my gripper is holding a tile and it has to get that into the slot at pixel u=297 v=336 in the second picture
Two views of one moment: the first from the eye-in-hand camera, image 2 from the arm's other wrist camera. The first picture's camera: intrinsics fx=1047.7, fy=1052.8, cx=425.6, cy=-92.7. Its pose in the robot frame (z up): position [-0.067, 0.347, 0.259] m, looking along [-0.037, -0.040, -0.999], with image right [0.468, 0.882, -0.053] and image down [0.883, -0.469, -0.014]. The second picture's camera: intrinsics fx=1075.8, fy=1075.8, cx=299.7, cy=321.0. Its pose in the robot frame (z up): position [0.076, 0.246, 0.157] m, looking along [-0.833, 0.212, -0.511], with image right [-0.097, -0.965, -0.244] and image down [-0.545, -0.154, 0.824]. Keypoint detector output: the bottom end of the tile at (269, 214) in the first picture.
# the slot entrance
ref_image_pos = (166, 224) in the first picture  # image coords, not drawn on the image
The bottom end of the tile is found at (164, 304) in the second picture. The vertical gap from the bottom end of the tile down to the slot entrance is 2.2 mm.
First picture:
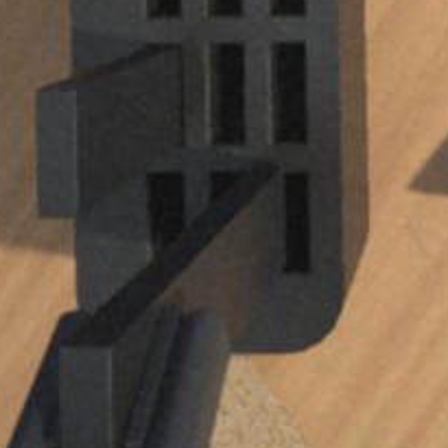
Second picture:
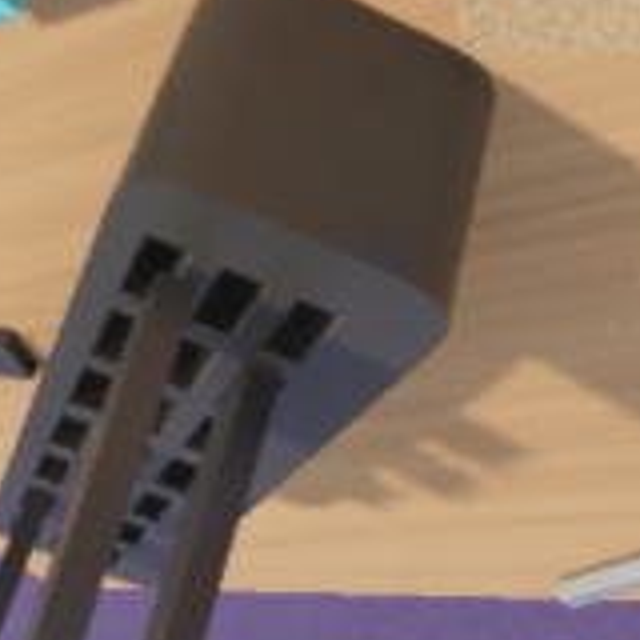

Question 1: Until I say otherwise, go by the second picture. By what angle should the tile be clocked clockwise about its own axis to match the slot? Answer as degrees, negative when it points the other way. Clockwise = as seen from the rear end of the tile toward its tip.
0
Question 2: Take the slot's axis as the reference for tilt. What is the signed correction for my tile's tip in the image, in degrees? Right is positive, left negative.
2°
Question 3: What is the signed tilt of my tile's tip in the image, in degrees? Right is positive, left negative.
-2°
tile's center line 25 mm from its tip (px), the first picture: (228, 263)
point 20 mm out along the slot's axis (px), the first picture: (126, 262)
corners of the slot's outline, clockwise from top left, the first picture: (148, 174), (181, 174), (183, 273), (150, 274)
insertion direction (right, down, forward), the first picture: [0.05, 0.01, 1.00]
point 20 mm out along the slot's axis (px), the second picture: (258, 468)
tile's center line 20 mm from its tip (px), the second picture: (119, 438)
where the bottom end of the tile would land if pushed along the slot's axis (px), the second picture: (169, 291)
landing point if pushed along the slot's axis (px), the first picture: (272, 210)
